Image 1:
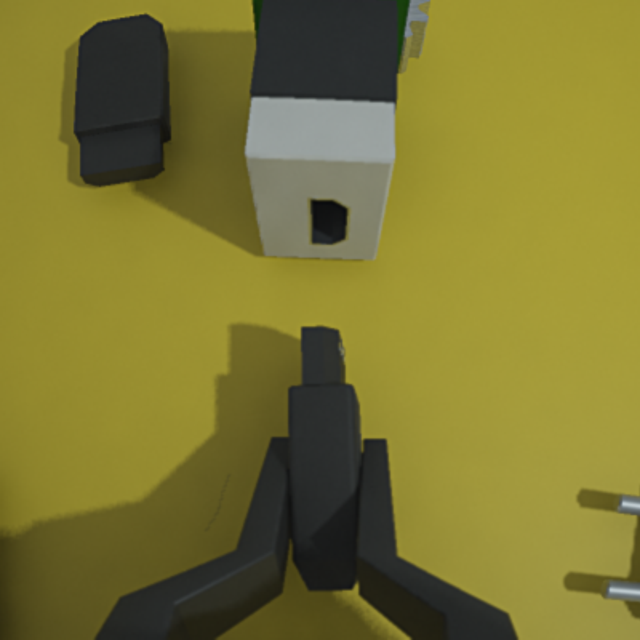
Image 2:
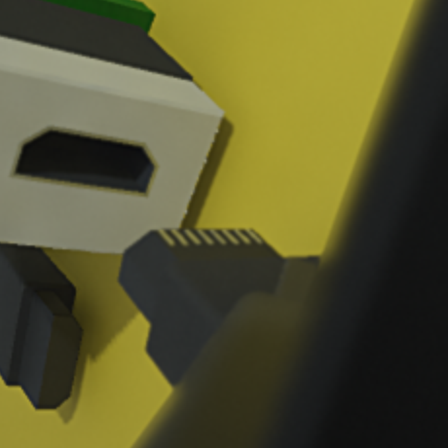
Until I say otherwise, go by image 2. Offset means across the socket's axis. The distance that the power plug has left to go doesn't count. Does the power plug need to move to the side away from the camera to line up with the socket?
No
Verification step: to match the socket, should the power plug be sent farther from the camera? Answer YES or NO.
NO
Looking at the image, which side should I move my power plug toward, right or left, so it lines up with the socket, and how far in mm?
Left, 4 mm
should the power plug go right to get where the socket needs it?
no
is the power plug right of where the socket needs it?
yes
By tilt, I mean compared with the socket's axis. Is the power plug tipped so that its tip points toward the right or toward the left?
Its tip points toward the left.
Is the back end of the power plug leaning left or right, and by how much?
Right, 2.9°
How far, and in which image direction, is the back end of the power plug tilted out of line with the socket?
2.9° to the right
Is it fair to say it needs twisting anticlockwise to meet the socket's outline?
No
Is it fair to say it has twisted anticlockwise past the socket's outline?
Yes
